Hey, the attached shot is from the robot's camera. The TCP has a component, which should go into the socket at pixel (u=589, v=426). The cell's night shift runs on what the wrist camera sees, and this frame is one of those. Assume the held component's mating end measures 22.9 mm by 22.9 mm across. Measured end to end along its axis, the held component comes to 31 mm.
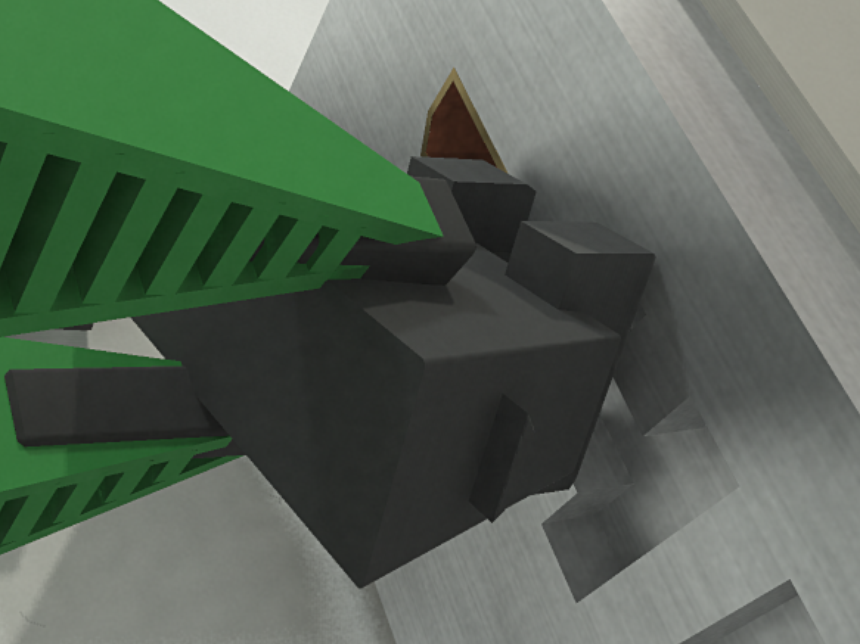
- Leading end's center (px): (533, 317)
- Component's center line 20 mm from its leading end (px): (356, 325)
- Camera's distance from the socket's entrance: 10.6 cm
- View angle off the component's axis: 47 deg
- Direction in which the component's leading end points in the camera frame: [0.86, -0.04, 0.51]
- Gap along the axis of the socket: 1.7 mm
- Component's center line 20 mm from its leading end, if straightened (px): (345, 333)
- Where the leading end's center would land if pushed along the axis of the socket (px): (548, 316)
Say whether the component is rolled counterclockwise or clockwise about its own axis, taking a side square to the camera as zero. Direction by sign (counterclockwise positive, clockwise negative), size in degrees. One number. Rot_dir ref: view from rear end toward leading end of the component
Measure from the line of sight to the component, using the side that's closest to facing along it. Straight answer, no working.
-28
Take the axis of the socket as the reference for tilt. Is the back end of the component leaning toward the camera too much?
Yes
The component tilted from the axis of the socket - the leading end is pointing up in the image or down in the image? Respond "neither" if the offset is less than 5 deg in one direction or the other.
neither
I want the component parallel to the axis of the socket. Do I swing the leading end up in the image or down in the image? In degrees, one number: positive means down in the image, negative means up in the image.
-1
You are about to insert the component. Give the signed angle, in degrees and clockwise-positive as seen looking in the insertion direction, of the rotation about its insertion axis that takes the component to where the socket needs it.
+29°
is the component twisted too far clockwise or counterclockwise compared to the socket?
counterclockwise
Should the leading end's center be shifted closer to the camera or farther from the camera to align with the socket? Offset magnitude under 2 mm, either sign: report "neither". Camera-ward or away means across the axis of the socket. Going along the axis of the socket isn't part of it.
Closer
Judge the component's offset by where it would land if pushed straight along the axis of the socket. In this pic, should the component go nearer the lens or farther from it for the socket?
Nearer
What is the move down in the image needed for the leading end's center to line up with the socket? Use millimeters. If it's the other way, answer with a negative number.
10.5
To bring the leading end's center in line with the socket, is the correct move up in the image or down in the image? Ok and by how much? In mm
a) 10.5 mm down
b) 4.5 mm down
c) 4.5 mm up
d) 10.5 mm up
a
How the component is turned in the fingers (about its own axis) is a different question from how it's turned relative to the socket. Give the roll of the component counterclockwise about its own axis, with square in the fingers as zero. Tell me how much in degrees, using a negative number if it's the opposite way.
29
